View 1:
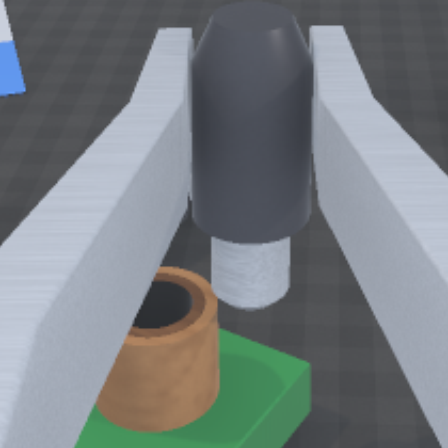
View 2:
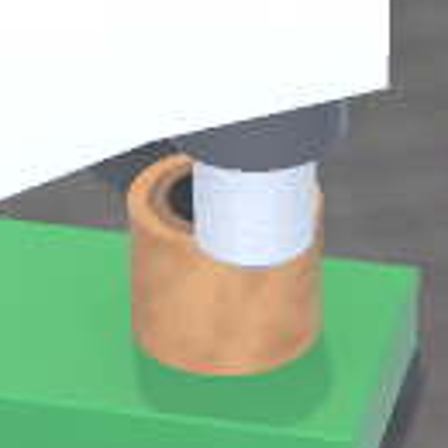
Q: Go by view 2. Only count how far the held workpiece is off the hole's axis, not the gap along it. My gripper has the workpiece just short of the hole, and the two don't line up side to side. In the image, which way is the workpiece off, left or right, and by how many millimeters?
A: Right, 3 mm

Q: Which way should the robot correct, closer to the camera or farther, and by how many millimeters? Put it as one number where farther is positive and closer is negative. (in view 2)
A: +15 mm

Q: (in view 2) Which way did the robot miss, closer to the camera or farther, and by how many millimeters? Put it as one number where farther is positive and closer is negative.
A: -15 mm
